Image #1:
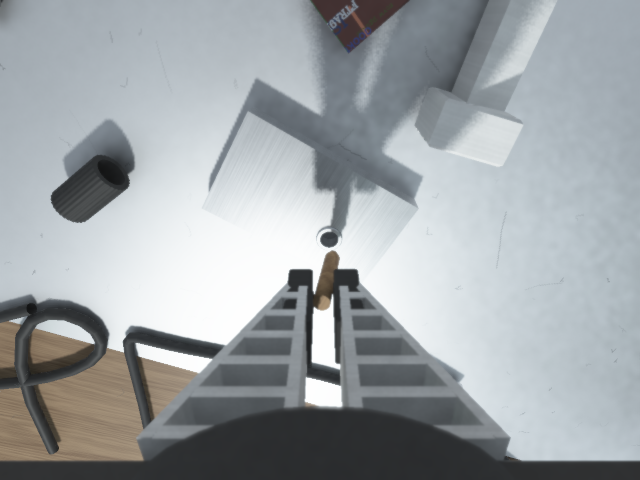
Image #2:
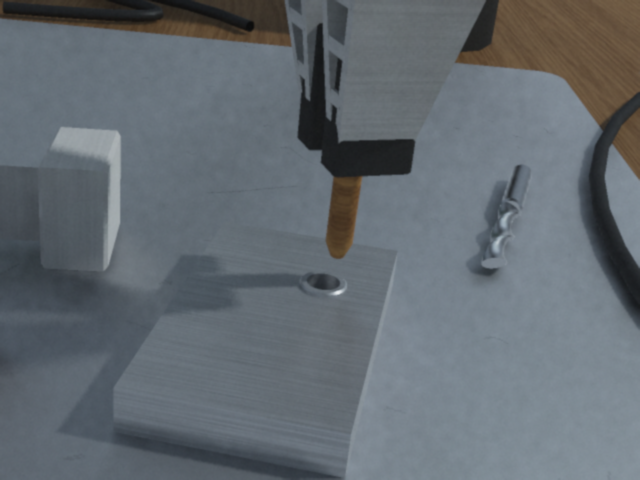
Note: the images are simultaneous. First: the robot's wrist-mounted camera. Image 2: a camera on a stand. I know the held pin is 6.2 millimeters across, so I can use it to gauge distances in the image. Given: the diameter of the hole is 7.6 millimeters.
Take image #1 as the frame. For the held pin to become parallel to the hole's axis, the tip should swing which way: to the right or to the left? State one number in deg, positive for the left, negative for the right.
6
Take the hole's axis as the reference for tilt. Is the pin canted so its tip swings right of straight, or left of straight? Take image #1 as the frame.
Right
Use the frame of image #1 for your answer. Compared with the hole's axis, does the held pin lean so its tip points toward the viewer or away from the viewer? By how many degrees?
2 degrees away
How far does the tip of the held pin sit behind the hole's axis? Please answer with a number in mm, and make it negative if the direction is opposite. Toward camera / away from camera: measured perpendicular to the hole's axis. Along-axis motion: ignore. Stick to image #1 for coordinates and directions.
3.3
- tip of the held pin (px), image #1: (333, 253)
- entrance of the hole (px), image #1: (329, 239)
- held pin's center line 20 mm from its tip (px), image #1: (326, 280)
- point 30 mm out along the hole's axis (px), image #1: (328, 281)
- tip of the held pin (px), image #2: (337, 254)
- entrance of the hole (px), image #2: (323, 281)
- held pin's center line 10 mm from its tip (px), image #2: (342, 217)
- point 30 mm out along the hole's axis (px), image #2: (337, 158)
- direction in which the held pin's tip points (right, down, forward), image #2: [-0.10, 0.83, 0.54]
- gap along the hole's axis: 5.6 mm
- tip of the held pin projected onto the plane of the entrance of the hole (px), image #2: (334, 276)
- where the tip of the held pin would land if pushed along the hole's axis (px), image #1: (333, 246)
